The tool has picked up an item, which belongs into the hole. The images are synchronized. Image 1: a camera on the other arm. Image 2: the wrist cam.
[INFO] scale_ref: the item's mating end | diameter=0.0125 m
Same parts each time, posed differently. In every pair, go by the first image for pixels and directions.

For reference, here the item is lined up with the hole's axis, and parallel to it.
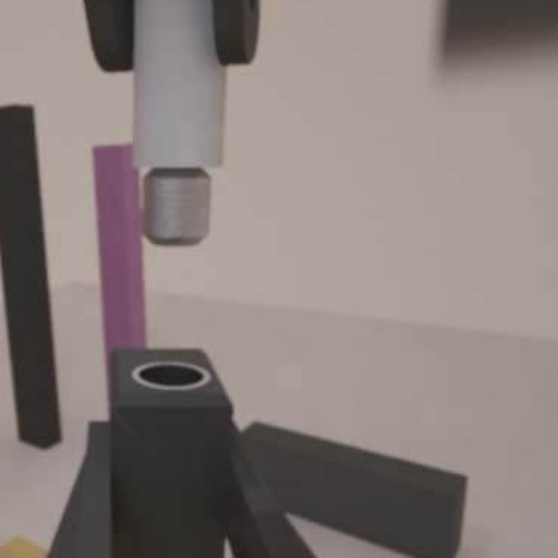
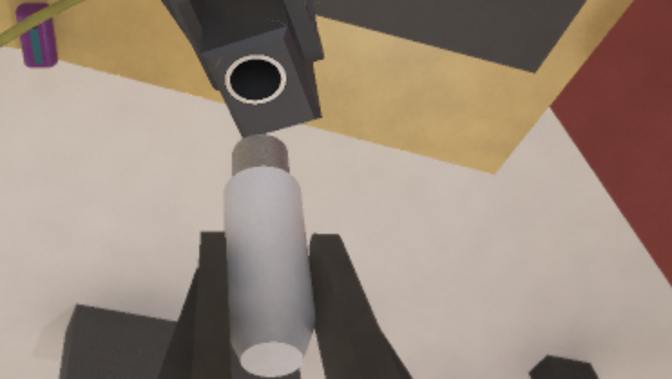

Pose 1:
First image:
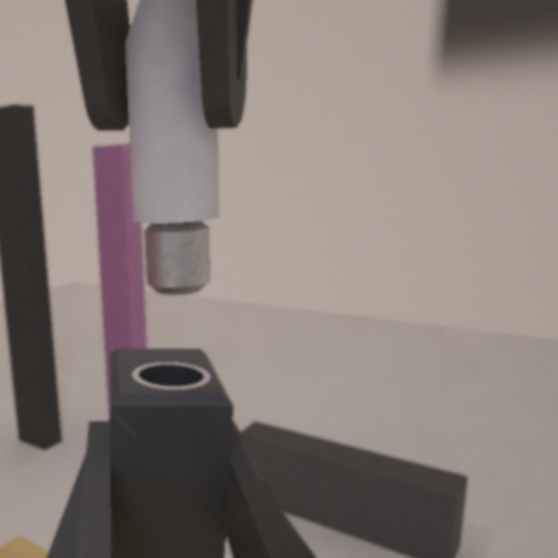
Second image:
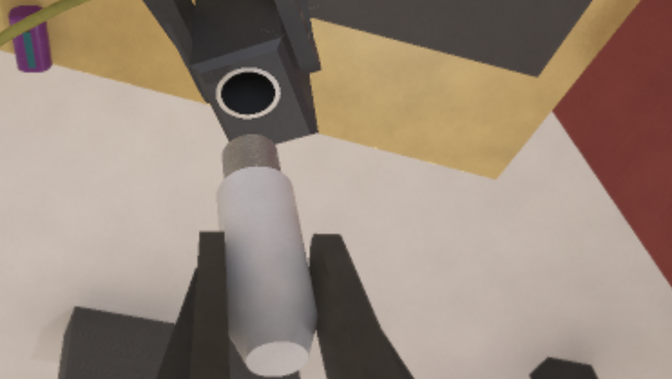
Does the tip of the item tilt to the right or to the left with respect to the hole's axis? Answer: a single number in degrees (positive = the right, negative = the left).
3
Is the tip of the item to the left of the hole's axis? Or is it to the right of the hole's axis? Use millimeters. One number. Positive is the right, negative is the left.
0.9
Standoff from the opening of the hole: 16.6 mm

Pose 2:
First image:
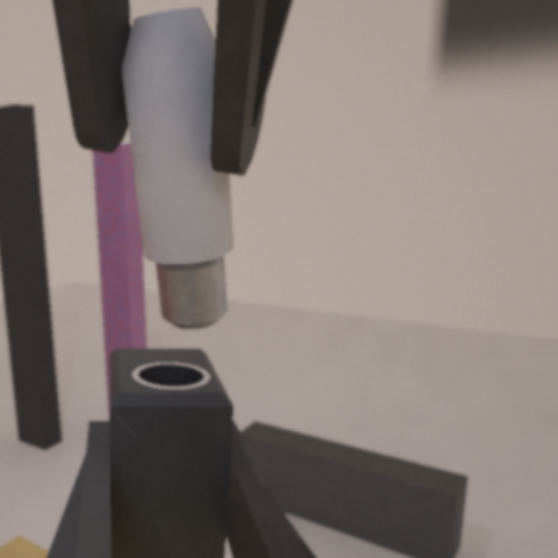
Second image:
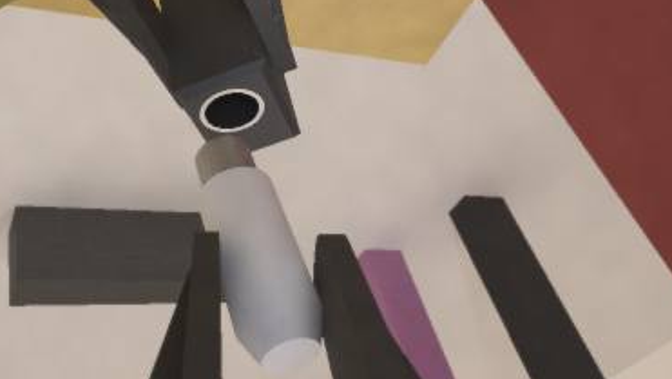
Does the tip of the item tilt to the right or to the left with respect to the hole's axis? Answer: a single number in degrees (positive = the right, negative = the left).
7
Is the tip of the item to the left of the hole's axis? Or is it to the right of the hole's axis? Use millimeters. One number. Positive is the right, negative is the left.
4.3
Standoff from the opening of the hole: 12.0 mm

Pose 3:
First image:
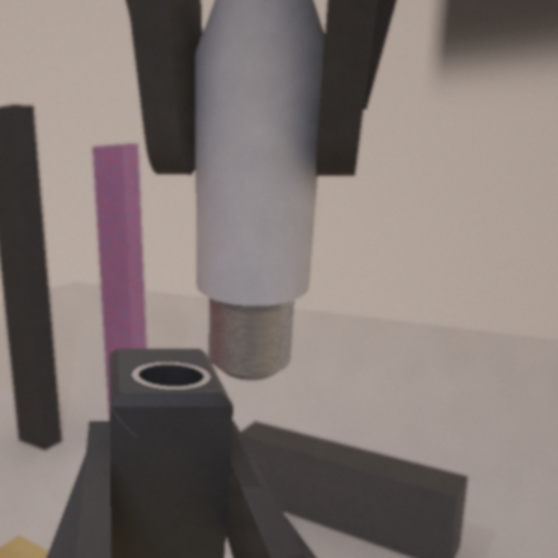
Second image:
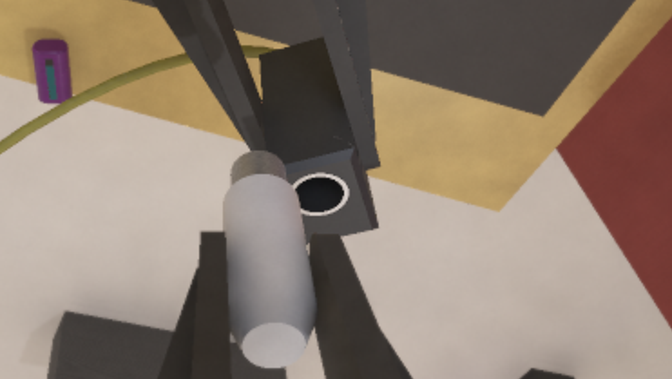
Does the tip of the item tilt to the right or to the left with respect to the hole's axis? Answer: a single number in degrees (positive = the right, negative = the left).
2
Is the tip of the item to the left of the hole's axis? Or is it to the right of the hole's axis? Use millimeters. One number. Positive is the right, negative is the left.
13.4
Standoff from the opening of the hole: 9.8 mm

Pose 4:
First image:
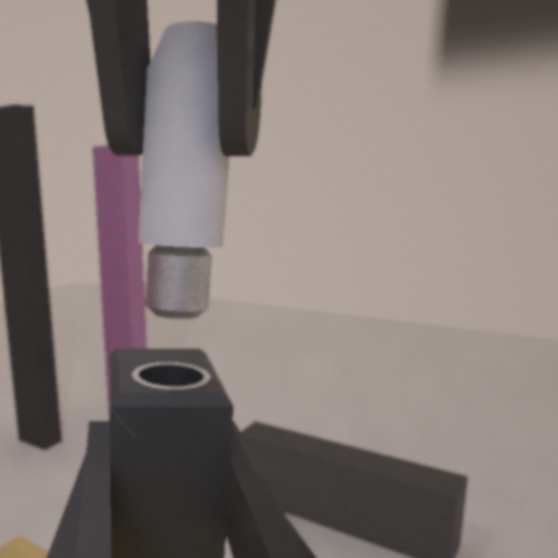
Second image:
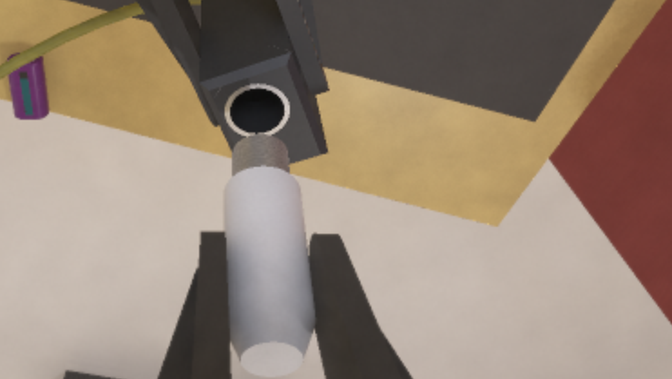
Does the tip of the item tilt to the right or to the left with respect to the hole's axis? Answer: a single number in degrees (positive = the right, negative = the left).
-2
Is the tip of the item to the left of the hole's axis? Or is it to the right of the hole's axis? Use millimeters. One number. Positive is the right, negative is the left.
0.6
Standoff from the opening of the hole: 11.8 mm

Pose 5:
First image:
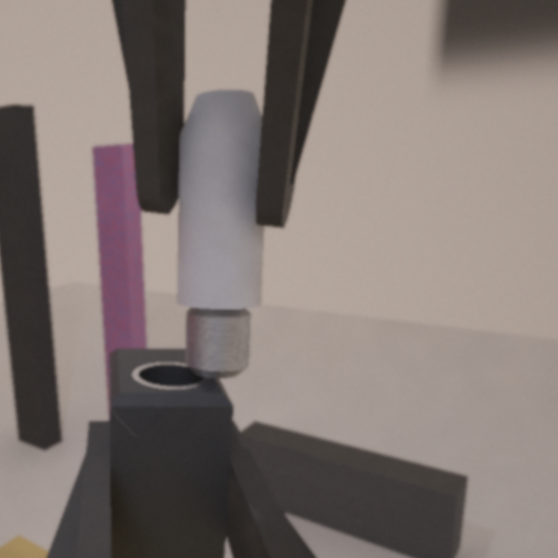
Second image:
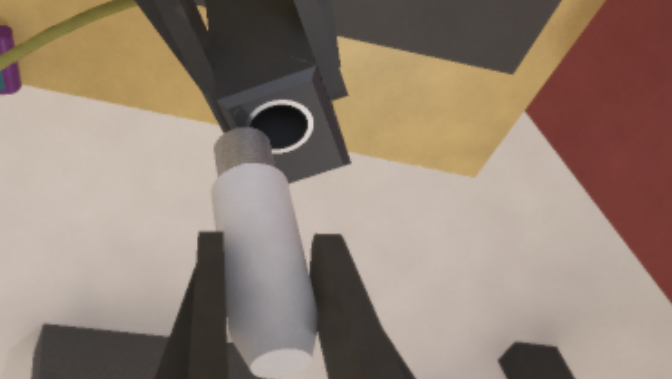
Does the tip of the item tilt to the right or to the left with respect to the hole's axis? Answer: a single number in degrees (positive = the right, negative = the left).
1
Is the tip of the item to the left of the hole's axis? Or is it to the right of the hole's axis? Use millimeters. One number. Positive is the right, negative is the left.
8.9
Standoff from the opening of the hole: 0.6 mm
